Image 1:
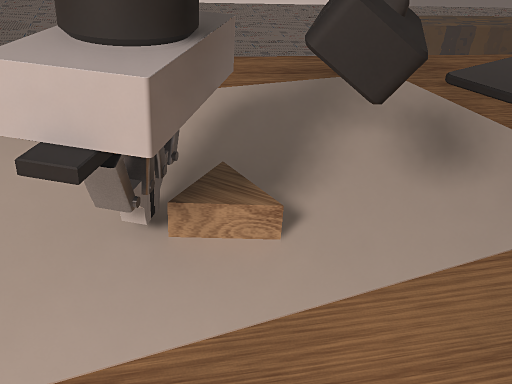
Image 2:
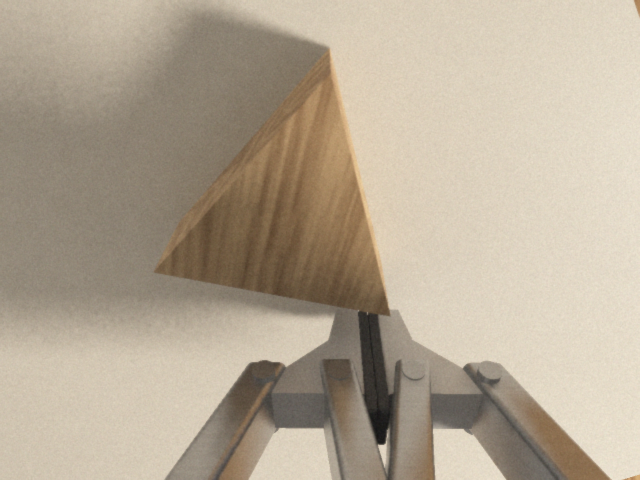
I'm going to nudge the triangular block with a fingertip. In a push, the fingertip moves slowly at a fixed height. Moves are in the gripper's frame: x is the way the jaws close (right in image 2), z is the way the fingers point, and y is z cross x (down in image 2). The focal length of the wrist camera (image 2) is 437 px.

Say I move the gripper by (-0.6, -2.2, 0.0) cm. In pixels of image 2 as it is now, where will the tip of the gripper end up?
(344, 256)

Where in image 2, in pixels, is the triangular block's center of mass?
(293, 211)

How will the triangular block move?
It slides, and turns counterclockwise by about 15° (seen from above).

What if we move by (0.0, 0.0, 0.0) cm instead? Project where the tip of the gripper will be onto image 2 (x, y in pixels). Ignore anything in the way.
(365, 328)

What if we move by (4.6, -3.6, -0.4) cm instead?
(617, 210)

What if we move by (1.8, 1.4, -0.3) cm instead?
(431, 372)
